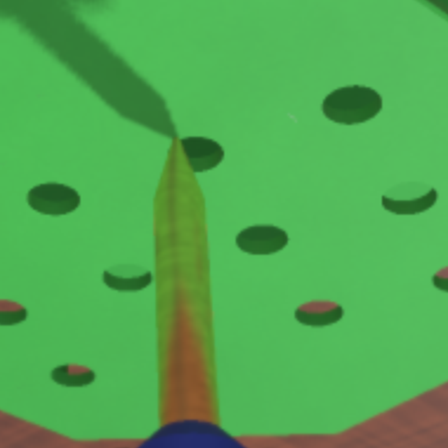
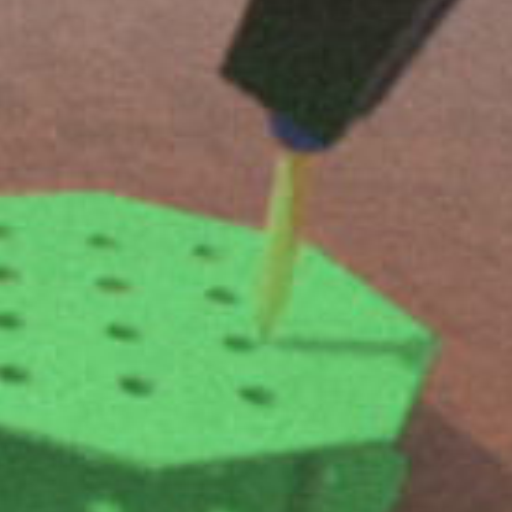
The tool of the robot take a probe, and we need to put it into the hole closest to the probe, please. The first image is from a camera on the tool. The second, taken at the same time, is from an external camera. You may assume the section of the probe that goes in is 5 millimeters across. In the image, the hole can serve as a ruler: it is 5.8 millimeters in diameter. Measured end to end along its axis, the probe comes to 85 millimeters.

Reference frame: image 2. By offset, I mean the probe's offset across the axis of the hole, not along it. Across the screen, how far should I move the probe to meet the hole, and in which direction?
3.0 mm to the left

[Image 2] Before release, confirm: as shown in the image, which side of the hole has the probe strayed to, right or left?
Right

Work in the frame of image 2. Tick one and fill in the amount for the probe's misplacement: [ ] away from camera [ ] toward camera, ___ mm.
Away from camera, 1.3 mm

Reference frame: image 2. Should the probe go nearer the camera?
Yes
